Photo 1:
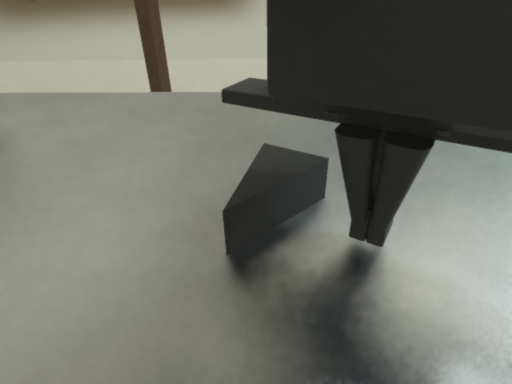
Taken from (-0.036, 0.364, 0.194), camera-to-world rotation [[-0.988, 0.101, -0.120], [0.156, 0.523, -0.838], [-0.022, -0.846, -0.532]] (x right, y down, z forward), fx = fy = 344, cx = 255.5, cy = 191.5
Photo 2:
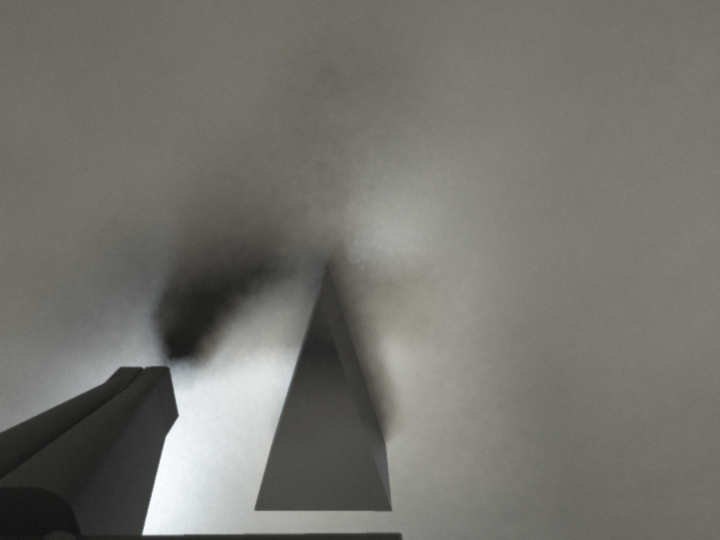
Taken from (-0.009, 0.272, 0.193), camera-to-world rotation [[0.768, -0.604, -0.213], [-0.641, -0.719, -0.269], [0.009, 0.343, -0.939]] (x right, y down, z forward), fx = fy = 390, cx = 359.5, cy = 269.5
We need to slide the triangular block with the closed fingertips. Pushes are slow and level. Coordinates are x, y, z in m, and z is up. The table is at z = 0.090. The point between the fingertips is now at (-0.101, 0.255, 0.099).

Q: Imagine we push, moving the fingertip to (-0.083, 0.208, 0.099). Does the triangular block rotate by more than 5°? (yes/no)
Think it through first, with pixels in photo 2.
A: The push goes from (150, 391) to (306, 457).
In photo 2, it goes mostly right.
The center of mass is at (325, 417). Projected to the push's height, it's at (326, 409).
The push's line passes below the center of mass.
Pushing right, below the center of mass, turns it counterclockwise.
Answer: yes
